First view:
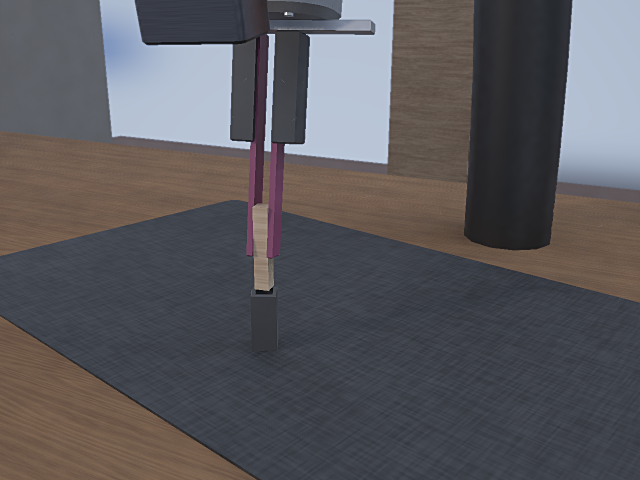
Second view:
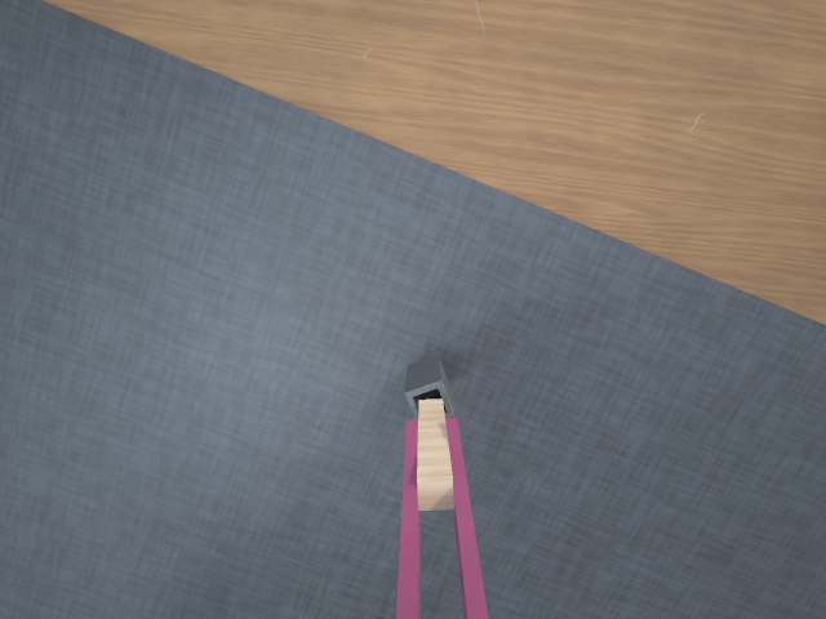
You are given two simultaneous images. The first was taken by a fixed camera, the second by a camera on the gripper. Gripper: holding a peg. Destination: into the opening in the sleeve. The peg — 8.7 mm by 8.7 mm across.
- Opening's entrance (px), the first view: (264, 291)
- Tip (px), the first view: (264, 287)
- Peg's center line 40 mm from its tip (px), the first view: (262, 222)
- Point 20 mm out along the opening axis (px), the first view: (263, 259)
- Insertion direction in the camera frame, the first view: [-0.01, 0.95, 0.31]
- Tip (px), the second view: (431, 410)
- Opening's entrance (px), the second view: (429, 404)
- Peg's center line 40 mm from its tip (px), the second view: (434, 471)
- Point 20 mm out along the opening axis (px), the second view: (430, 429)
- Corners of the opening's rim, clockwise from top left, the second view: (412, 397), (437, 388), (446, 412), (422, 420)
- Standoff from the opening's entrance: 1.8 mm
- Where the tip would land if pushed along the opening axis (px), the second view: (431, 408)
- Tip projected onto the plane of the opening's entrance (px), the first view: (264, 290)
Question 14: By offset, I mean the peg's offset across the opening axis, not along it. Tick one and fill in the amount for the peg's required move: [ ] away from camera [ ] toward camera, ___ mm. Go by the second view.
Toward camera, 1.4 mm
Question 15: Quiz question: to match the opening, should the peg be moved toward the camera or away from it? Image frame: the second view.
Toward it
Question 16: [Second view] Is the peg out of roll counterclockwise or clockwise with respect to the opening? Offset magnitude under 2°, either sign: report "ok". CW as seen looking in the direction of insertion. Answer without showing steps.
Clockwise
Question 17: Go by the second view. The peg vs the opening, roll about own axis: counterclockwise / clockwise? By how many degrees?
Clockwise, 17°
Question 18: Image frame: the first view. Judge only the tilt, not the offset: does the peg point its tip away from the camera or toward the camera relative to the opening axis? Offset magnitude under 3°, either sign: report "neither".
neither
